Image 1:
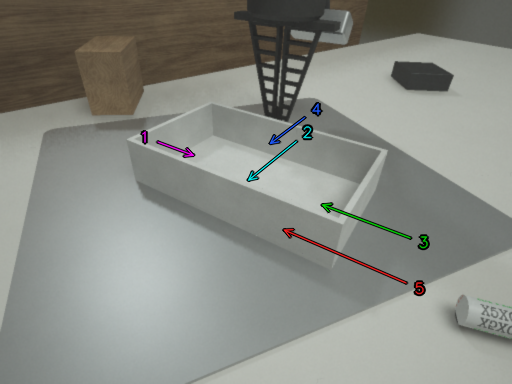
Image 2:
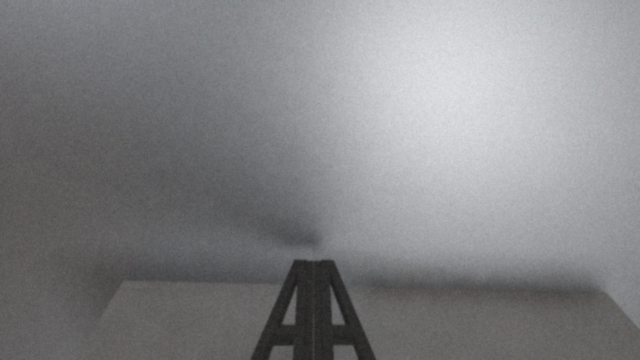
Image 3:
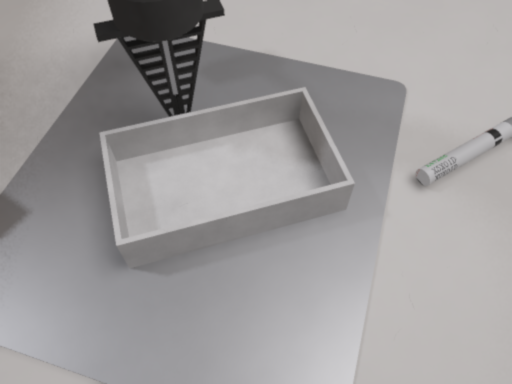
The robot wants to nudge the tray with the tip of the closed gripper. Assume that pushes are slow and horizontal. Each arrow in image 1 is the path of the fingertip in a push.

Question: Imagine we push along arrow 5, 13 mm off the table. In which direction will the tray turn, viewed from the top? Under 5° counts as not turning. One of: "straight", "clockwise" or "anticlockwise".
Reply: clockwise
